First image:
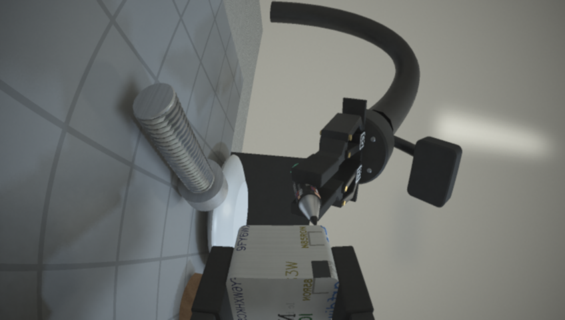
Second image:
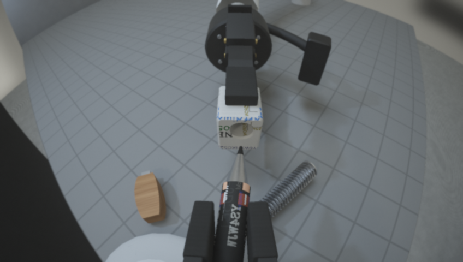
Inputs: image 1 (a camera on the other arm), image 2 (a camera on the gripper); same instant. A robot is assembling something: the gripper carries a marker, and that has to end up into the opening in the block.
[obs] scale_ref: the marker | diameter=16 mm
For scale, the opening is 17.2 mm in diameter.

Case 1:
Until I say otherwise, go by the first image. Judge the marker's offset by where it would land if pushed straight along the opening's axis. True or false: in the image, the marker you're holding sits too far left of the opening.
False
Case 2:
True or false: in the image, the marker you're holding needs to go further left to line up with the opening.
True
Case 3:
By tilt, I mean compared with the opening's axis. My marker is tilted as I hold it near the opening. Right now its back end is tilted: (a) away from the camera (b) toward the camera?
a
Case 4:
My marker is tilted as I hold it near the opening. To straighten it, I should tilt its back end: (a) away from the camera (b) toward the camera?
b
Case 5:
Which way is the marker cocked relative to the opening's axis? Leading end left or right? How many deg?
right, 2.3°
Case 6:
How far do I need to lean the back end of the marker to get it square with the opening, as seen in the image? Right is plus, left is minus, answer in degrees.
2.3°
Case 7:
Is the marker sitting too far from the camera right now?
Yes
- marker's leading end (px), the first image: (315, 224)
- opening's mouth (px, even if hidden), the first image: (294, 249)
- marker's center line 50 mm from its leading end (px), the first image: (305, 191)
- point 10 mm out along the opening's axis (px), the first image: (293, 236)
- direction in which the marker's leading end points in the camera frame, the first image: [0.03, 0.26, -0.97]
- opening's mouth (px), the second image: (241, 131)
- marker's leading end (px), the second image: (241, 146)
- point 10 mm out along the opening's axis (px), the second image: (241, 142)
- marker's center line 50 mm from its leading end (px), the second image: (231, 226)
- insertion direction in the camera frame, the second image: [0.01, -0.79, 0.61]
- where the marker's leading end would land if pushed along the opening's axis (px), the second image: (240, 120)
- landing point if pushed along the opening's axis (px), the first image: (320, 250)
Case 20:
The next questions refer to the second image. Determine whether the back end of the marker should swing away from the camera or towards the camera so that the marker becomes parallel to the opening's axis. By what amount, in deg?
towards, 1.2°
